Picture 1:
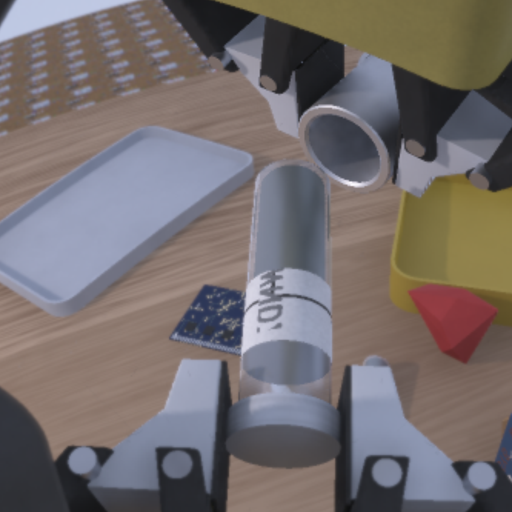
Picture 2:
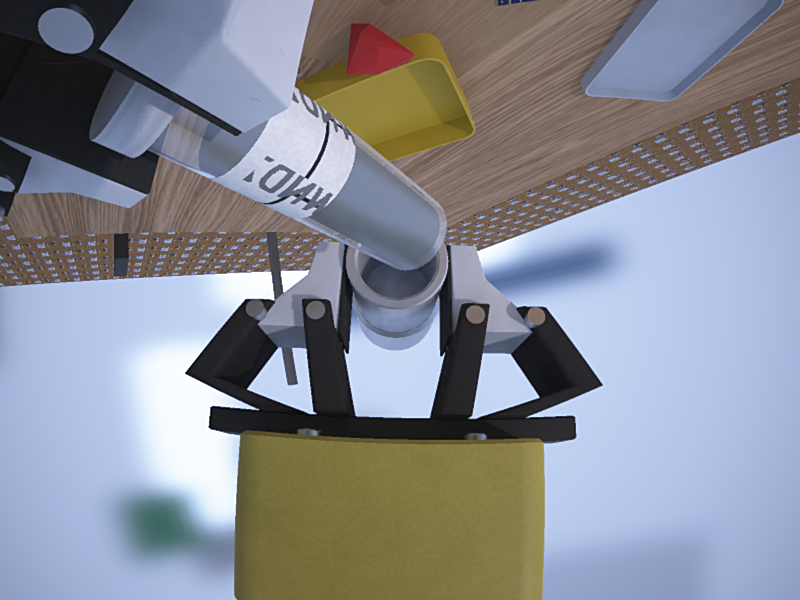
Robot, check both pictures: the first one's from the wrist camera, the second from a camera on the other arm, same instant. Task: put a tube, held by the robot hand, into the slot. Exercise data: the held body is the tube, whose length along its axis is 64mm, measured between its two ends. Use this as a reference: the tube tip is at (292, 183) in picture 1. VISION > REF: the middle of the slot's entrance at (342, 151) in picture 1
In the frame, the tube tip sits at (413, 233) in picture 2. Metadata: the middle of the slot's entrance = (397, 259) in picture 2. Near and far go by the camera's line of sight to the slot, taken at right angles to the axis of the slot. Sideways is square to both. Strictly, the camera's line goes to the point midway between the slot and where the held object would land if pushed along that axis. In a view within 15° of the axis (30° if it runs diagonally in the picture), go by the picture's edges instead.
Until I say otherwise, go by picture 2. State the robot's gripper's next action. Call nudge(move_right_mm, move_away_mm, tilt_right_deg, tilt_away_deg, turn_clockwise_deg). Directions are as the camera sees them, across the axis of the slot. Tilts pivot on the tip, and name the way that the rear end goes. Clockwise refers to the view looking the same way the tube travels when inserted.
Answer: nudge(-3.3, -0.1, 32, 4, 0)
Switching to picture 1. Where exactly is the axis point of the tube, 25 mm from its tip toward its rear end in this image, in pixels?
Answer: (289, 269)
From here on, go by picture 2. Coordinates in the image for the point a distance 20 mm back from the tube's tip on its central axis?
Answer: (356, 196)
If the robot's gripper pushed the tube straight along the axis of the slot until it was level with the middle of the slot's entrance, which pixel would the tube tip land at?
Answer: (410, 259)
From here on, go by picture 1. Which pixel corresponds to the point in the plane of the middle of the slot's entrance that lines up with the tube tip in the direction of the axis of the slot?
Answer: (330, 145)
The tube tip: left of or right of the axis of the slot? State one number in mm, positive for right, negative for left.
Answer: -3.0
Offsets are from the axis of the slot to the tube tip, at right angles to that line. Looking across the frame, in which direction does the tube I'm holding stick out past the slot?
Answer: To the left.
